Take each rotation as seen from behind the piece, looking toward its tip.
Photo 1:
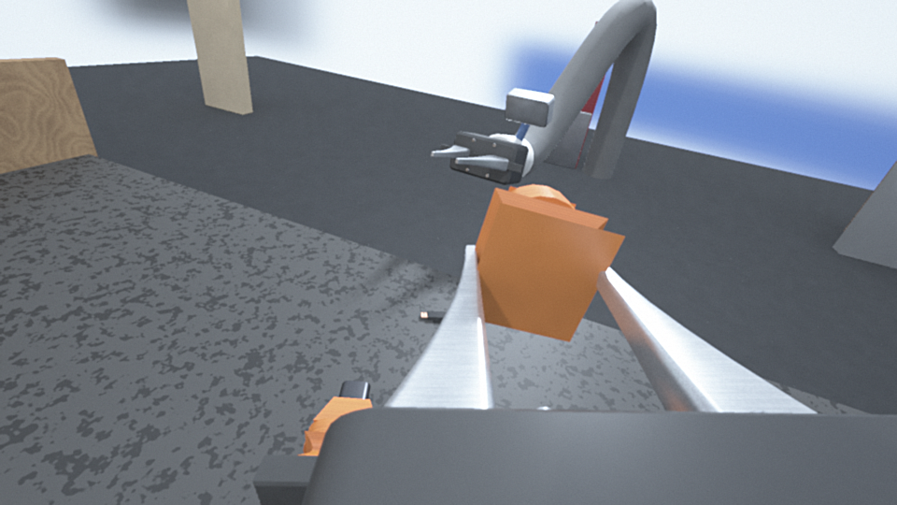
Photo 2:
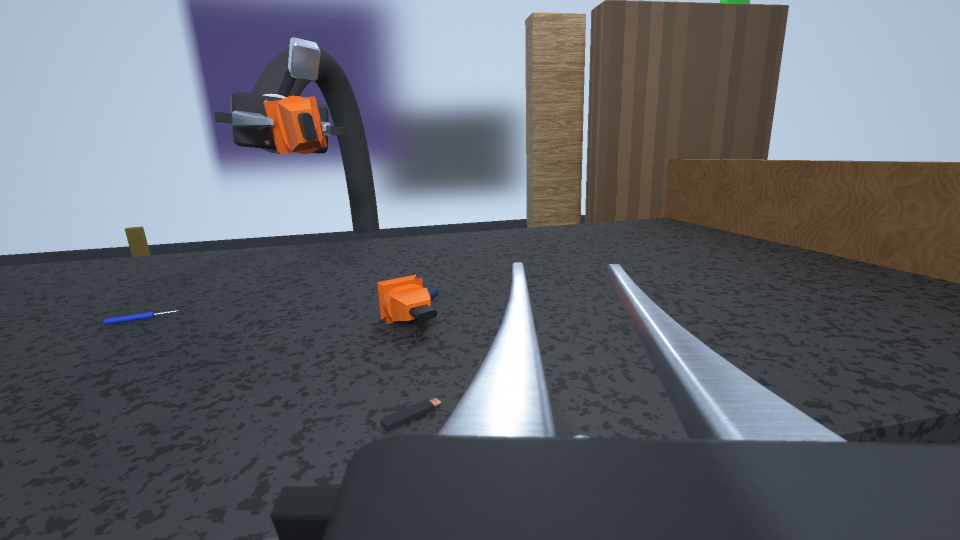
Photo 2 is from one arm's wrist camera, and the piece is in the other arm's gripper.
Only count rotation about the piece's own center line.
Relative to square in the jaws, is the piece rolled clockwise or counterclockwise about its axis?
Clockwise

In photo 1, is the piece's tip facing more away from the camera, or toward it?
Away

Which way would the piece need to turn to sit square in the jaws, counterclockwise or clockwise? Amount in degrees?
Counterclockwise, 15 deg
